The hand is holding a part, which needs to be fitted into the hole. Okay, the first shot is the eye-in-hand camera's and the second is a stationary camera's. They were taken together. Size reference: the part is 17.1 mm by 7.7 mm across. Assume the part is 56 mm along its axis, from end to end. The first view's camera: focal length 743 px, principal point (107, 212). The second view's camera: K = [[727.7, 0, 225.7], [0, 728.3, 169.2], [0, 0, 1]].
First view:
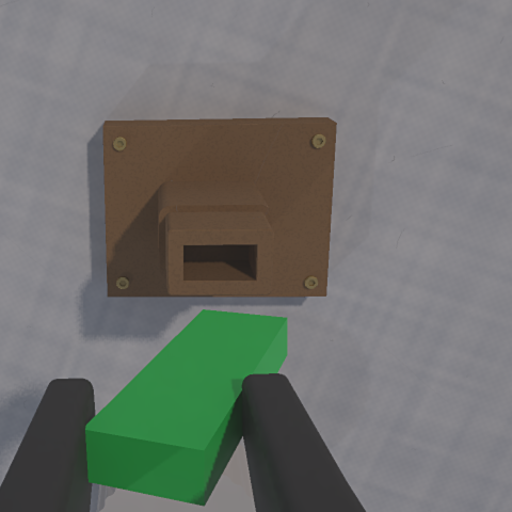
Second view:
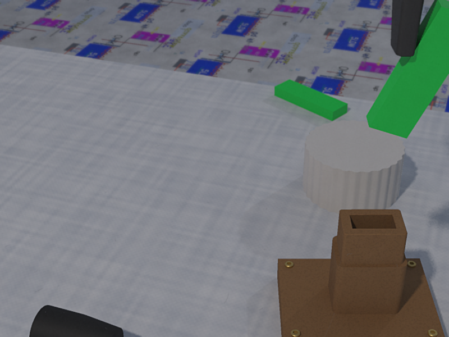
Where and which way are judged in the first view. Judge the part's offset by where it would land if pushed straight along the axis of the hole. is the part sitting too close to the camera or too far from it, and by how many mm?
too close to the camera, 3.7 mm
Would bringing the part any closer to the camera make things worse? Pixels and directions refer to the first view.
Yes
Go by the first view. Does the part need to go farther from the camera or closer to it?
Farther from the camera, by 3.7 mm.
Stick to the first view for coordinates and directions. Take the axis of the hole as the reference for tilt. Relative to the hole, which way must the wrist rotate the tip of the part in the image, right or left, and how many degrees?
Left, 18 degrees
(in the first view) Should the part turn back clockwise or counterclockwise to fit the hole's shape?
clockwise
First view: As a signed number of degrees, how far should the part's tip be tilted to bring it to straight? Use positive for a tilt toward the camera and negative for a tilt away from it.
+11°
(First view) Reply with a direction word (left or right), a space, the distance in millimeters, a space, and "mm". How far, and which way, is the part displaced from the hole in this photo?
right 1.2 mm
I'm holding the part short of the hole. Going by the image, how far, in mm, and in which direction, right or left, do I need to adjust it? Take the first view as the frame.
1.2 mm, left
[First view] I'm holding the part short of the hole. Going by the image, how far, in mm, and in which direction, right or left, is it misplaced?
1.2 mm, right
